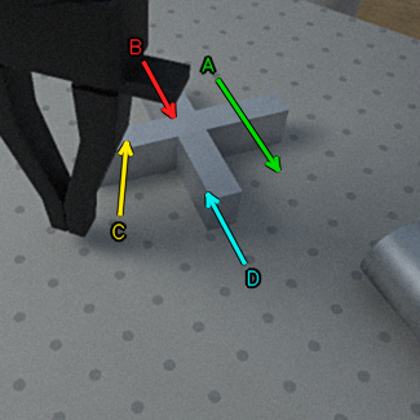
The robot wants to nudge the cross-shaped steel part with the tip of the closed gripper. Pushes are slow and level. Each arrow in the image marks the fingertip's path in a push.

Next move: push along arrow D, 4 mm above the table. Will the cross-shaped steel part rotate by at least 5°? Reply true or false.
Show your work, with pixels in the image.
The push goes from [244, 262] to [208, 194].
In the image, it goes mostly up.
The center of mass is at [185, 140]. Projected to the push's height, it's at [184, 150].
The push's line passes through the center of mass.
Pushing up, through the center of mass, slides it with almost no turn.
Answer: false
